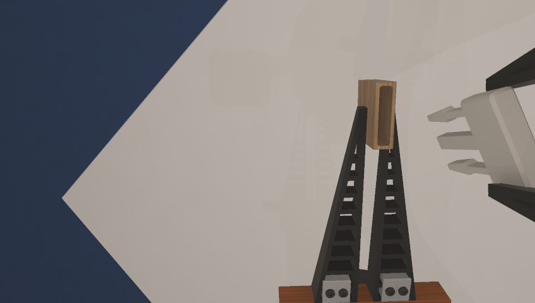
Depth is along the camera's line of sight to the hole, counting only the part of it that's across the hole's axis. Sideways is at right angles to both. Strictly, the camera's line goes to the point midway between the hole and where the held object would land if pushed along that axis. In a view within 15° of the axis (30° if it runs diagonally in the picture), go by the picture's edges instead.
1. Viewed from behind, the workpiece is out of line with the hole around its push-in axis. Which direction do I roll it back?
Clockwise

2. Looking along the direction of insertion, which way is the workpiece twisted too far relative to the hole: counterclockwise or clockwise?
counterclockwise

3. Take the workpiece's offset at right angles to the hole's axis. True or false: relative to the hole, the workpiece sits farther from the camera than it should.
True

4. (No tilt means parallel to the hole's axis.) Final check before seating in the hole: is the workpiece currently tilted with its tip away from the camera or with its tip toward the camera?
It is tilted with its tip 5° away from the camera.

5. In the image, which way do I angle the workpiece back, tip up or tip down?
Tip up

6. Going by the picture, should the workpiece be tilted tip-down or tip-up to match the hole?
tip-up

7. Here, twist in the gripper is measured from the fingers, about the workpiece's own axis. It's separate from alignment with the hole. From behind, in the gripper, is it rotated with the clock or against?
against
